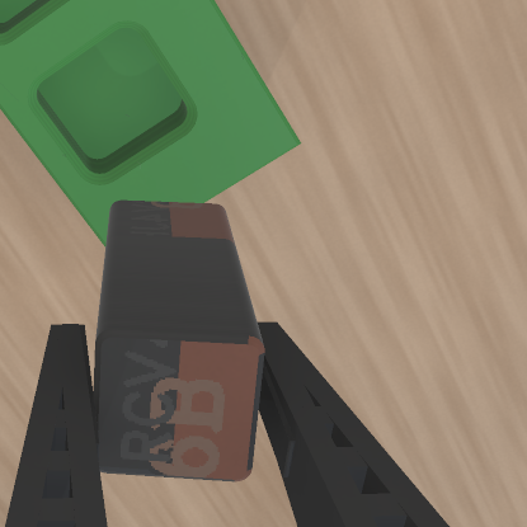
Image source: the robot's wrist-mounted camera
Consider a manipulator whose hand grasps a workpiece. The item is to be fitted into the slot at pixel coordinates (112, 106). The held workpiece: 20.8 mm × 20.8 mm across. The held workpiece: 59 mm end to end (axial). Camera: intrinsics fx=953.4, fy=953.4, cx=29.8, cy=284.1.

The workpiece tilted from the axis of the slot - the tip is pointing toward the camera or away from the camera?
Away
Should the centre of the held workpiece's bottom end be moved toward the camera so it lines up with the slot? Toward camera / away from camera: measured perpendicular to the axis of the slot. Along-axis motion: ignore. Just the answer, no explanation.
Yes
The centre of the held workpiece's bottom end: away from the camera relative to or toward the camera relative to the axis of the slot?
Away
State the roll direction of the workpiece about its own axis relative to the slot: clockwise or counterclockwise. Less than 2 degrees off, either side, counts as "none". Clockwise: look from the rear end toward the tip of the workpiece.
Clockwise
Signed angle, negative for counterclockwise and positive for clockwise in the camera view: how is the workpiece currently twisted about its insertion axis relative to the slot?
36°
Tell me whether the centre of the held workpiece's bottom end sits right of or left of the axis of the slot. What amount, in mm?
Right, 2.6 mm
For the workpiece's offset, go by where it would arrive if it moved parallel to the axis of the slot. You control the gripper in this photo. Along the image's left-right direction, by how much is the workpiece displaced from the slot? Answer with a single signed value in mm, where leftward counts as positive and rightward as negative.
-2.6 mm
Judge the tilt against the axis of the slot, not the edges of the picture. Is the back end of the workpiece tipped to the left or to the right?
left
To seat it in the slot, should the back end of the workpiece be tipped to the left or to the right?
right
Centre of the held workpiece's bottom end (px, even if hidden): (164, 255)
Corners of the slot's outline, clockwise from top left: (29, 93), (131, 22), (195, 119), (96, 183)
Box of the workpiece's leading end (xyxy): [110, 202, 222, 306]
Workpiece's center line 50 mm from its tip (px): (173, 378)
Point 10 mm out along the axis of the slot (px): (117, 124)
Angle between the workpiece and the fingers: 12 degrees
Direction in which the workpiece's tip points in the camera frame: [0.11, -0.36, 0.93]
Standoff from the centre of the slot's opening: 26.2 mm
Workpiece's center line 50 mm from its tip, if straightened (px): (209, 424)
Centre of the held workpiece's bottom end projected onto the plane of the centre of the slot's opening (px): (149, 196)
